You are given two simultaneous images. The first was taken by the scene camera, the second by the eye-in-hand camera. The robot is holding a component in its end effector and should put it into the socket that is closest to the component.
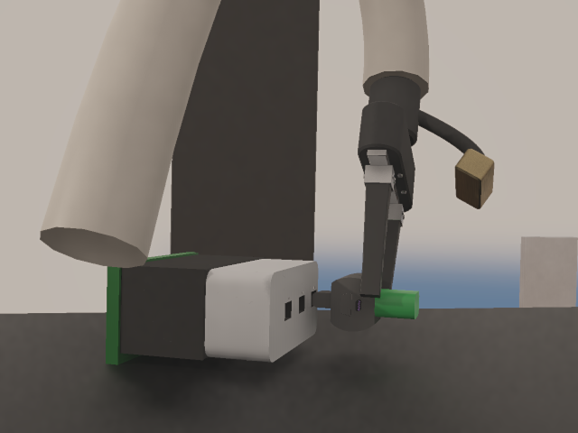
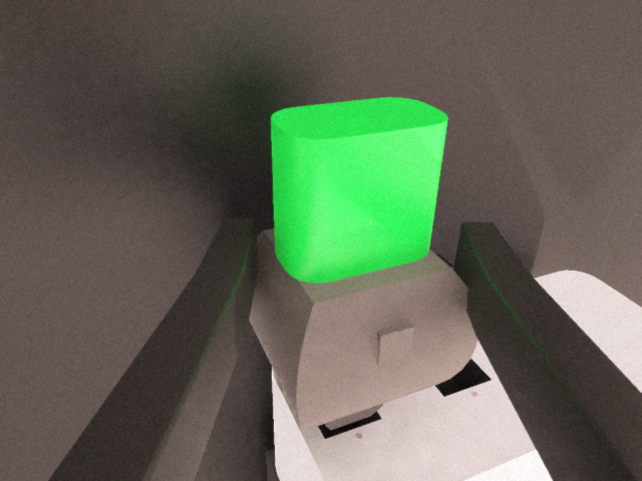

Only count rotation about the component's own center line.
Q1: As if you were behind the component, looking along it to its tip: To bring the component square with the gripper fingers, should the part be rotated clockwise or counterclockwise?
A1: clockwise
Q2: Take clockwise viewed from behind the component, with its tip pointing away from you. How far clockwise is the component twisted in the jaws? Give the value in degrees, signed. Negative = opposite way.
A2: -24
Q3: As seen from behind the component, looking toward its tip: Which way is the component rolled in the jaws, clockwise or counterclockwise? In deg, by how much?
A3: counterclockwise, 24 deg
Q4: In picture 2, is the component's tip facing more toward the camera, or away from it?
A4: away
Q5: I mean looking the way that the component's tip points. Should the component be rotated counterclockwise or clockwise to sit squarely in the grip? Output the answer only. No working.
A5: clockwise
